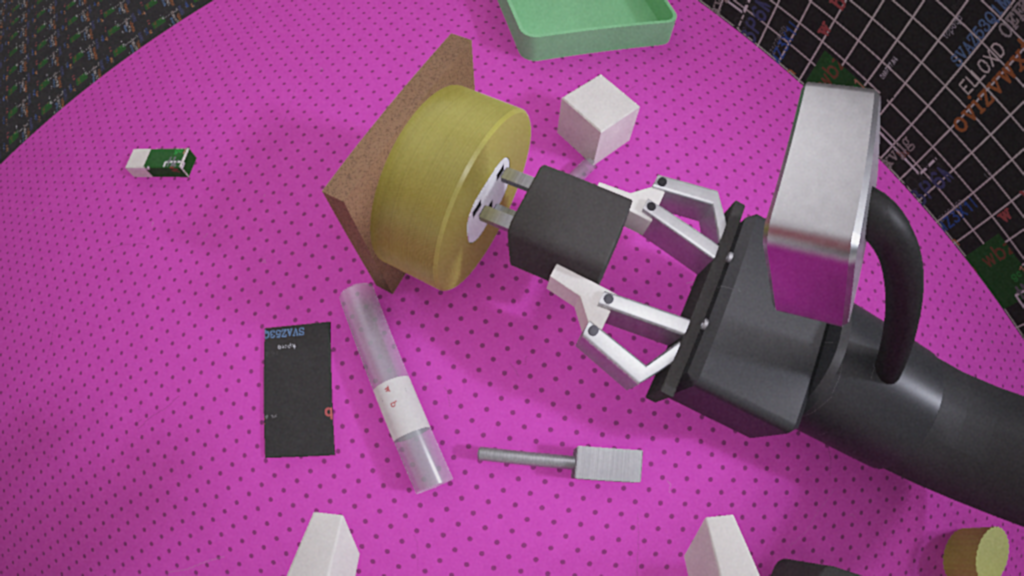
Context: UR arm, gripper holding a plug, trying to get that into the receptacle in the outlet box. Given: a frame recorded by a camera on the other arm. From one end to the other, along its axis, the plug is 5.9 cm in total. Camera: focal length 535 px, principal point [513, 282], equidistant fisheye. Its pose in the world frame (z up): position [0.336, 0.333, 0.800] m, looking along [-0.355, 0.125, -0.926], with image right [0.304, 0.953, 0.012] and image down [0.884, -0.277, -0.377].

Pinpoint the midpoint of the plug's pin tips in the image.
[493, 202]

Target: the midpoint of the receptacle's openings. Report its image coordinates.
[489, 201]

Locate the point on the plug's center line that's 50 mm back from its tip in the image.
[593, 243]

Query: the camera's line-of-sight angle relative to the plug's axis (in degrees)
75 degrees

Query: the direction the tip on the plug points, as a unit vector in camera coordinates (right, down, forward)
[-0.90, -0.39, 0.17]

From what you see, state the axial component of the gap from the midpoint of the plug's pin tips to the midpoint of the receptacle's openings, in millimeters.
2.4 mm

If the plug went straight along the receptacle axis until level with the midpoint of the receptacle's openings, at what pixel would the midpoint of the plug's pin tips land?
[489, 200]

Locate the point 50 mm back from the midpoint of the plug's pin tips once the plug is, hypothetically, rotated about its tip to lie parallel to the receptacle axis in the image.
[591, 248]

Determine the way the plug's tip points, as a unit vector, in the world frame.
[-0.68, -0.73, -0.02]

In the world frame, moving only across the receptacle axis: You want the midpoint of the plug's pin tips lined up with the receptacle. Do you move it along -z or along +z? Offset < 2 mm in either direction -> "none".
none

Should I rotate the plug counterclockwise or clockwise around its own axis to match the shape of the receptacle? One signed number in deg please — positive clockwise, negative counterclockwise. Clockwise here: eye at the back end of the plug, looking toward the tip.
+3

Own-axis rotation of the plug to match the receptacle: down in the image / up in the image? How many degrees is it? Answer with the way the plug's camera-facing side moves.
Up, 3 degrees

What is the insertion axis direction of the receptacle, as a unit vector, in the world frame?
[-0.71, -0.71, 0.00]

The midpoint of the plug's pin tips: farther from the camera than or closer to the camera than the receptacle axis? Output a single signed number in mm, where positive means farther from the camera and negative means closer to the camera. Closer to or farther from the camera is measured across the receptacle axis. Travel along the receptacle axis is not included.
-0.1

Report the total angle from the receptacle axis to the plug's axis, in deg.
2 degrees
